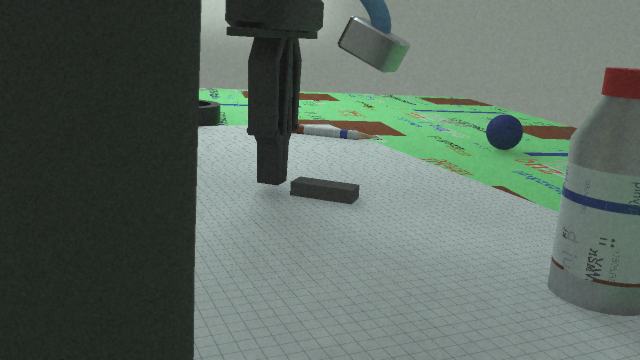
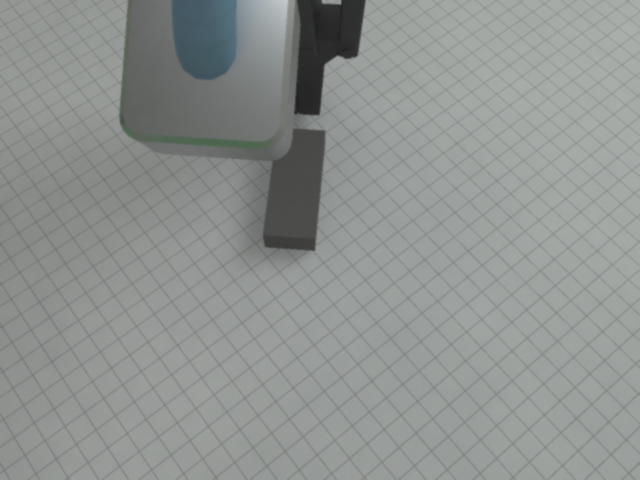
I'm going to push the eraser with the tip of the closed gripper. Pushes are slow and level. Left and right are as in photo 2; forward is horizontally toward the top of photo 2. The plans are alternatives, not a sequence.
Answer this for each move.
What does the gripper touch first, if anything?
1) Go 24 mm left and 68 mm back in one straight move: The eraser
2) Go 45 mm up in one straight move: Nothing
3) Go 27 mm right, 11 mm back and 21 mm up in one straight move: Nothing
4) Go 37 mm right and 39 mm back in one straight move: The eraser
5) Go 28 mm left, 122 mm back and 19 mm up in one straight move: The eraser
